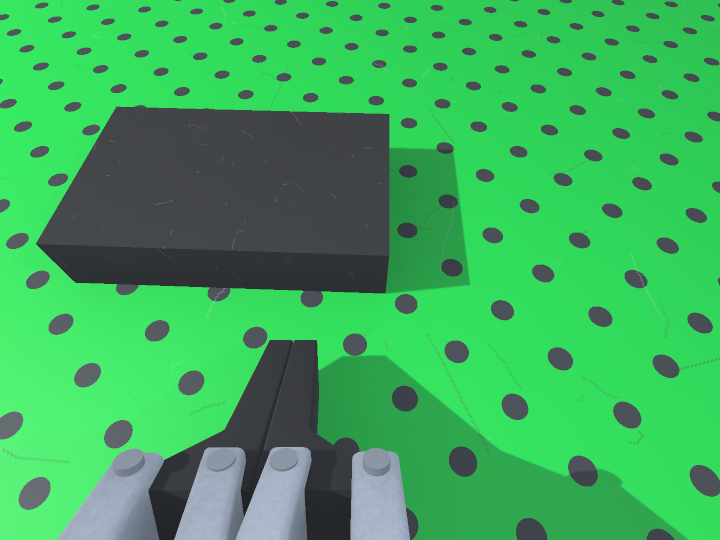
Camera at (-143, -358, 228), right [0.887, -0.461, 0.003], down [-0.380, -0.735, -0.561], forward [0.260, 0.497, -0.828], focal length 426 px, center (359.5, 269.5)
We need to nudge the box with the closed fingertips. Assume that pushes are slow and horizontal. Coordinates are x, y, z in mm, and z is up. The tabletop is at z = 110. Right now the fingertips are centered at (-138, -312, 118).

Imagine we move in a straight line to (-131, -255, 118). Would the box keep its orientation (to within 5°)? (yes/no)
yes

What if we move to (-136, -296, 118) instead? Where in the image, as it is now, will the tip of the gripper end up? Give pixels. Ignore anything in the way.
(282, 317)
